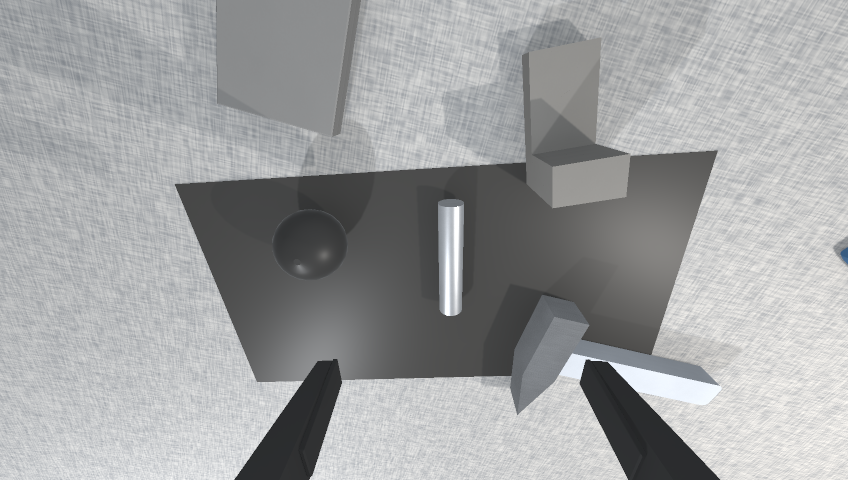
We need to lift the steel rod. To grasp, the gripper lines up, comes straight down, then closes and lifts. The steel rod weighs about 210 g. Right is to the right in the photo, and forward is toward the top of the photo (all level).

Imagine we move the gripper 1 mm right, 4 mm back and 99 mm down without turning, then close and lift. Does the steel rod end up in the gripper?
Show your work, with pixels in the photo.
Open fingertips: [378, 268] and [523, 267]
Their height above the table: 24 mm
Way in: clear.
Between the pads: nothing. They close 5 mm short of it.
Answer: No.
